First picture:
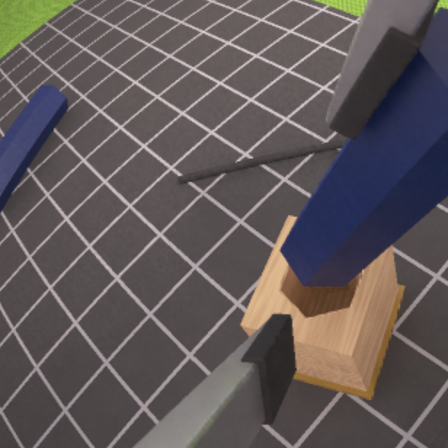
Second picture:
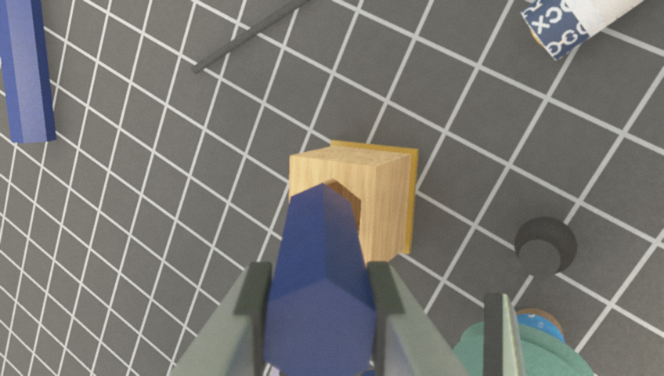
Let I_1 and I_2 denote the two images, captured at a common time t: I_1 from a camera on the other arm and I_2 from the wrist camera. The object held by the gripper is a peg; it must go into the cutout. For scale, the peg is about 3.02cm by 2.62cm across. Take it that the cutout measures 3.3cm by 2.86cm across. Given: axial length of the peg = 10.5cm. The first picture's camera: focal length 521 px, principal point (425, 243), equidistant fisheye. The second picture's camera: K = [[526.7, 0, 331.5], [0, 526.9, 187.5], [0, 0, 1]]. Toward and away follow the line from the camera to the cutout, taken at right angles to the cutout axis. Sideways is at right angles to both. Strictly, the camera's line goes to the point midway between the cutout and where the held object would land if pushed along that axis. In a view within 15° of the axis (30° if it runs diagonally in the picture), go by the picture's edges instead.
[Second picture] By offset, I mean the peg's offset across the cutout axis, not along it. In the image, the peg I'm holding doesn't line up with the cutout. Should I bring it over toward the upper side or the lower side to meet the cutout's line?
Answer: lower
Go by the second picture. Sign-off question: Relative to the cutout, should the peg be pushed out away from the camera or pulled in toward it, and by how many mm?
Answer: Out away from the camera, 3 mm
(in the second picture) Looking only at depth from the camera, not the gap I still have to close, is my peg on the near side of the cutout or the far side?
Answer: It's on the near side.
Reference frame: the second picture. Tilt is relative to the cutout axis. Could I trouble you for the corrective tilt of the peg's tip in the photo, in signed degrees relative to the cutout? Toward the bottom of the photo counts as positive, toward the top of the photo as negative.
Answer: +15°
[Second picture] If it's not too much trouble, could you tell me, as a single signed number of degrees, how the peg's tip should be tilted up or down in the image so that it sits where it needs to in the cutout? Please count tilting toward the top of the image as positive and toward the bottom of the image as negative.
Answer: -15°
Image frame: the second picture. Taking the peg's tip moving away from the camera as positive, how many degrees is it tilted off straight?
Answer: 26°
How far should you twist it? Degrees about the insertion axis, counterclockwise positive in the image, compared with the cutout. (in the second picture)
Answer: +4
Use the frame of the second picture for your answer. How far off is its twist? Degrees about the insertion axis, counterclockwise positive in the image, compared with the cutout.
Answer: -4
